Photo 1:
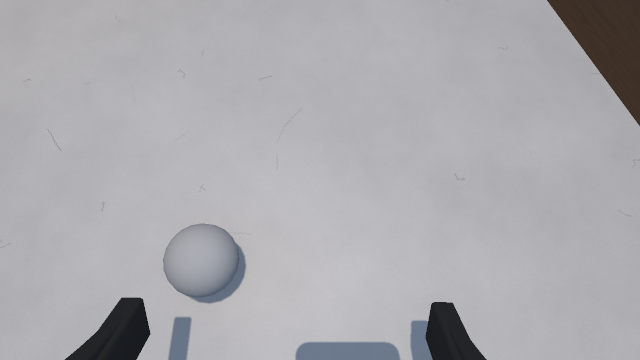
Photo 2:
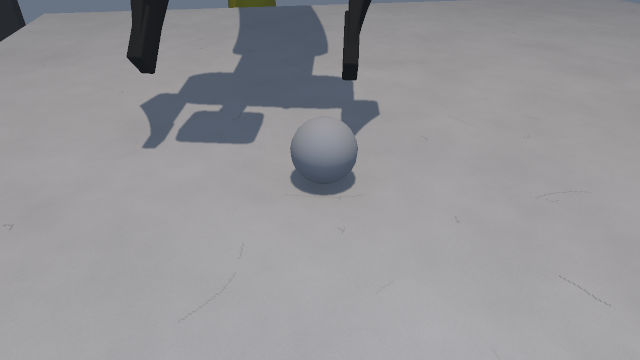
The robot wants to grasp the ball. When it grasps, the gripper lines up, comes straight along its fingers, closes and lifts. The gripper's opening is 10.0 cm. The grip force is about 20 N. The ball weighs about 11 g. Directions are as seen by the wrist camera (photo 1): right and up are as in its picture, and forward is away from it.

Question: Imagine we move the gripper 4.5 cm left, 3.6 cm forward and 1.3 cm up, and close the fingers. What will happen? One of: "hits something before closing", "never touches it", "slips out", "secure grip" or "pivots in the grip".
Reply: secure grip
